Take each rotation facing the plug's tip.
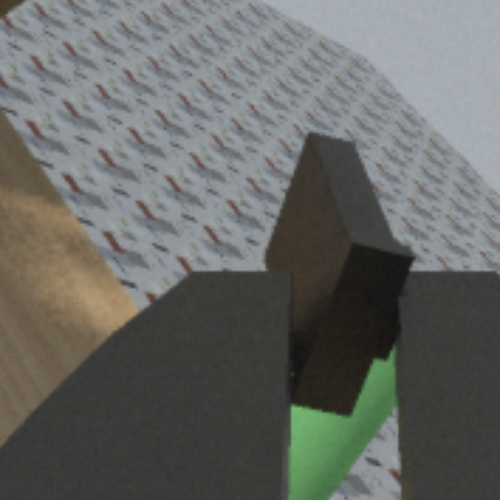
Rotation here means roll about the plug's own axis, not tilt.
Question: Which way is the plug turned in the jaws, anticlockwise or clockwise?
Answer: Anticlockwise
